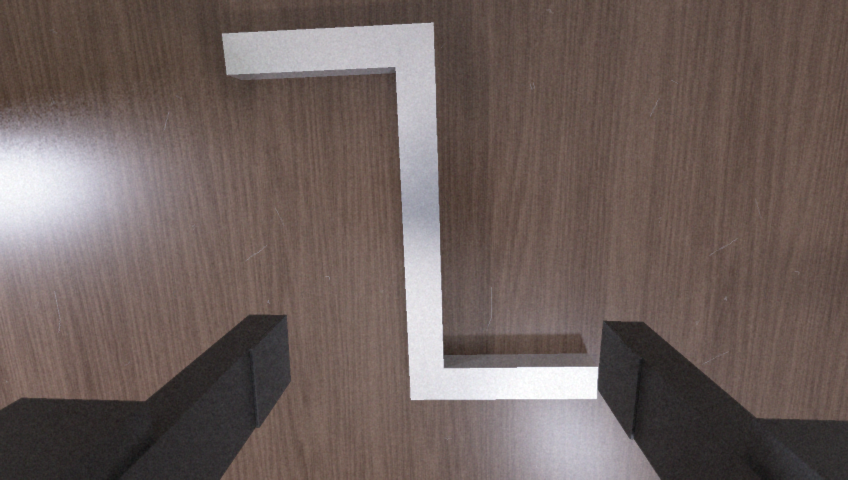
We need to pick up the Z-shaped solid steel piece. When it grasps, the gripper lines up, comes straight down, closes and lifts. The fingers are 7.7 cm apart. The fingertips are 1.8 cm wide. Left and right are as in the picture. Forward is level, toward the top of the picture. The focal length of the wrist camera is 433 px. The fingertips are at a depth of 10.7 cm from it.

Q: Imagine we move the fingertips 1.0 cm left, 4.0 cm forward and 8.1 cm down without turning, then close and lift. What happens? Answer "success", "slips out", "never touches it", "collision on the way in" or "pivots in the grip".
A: success

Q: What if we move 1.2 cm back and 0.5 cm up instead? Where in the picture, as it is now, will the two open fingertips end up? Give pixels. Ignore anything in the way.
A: (284, 403) and (603, 412)

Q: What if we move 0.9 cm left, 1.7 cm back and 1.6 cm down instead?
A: (281, 377) and (544, 384)
